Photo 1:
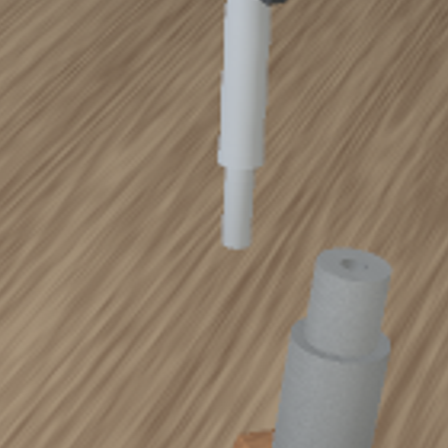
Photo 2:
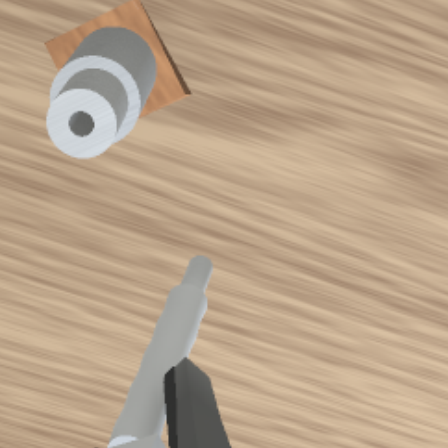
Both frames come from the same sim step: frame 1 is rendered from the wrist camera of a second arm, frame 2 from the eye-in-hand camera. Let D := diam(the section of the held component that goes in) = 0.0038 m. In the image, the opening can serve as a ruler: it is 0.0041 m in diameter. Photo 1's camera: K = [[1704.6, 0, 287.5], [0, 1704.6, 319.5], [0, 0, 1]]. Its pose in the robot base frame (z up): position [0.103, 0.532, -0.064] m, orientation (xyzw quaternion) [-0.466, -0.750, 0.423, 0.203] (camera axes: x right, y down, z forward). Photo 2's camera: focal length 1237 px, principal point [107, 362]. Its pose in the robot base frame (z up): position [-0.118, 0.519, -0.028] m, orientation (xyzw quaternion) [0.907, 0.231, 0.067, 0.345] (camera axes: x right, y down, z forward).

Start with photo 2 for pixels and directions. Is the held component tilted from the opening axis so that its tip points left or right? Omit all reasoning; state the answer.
Right

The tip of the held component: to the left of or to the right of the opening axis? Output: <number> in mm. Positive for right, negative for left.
25.3

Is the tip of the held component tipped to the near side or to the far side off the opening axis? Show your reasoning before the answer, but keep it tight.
If it were straight, the held component would be seen about 24° from end-on
It's seen about 29° from end-on
Its tail end leans 29 - 24 = 5° to the far side, so its tip points to the near side
Answer: Near side

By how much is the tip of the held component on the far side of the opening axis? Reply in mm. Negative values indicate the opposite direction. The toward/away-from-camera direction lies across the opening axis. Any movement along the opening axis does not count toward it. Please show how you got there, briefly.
Photo 2: tip at [201, 265], opening at [81, 123]
Photo 1: tip at [236, 244], opening at [354, 264]
Let g be the gap along the axis, d the offset away from photo 2's camera, and s the offset to the right in photo 2
s ≈ 25.3 mm
In photo 2 it looks 8.6 mm out along the axis: 0.34 g + 0.92 d - 0.18 s = 8.6
In photo 1 it looks 0.0 mm out along the axis: 0.91 g + 0.1 d - 0.41 s = 0.0
Solving: g = 10.2 mm, d = 10.5 mm
Answer: 10.5
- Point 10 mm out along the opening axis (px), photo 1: [365, 202]
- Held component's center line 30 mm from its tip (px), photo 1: [247, 20]
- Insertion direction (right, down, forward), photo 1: [-0.14, 0.88, 0.45]
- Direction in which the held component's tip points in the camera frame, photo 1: [-0.06, 0.92, 0.38]
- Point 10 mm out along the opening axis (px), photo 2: [69, 143]
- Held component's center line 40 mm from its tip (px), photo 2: [145, 410]
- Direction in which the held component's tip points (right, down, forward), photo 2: [0.24, -0.53, 0.82]
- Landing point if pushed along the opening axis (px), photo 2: [207, 240]
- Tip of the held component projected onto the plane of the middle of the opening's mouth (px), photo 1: [226, 312]

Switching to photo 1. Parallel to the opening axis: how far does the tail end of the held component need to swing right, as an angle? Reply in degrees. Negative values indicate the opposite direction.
5

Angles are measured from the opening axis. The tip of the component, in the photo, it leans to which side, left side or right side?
right
